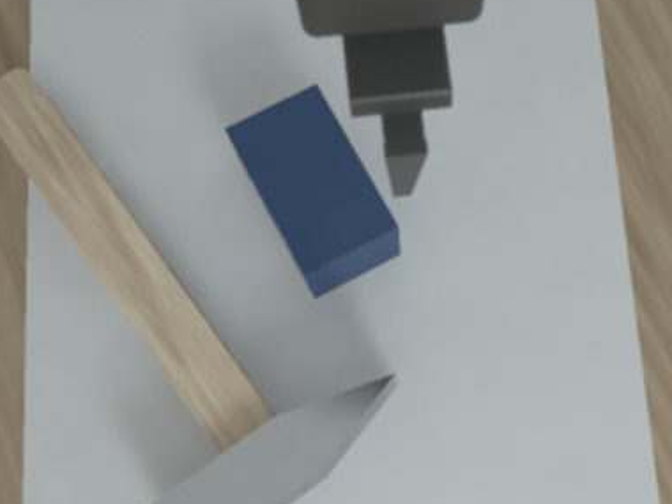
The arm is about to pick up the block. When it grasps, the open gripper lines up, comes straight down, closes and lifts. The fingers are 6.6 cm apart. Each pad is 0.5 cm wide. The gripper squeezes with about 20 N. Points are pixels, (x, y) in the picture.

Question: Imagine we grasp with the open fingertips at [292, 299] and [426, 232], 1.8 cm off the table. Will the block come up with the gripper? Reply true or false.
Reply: false
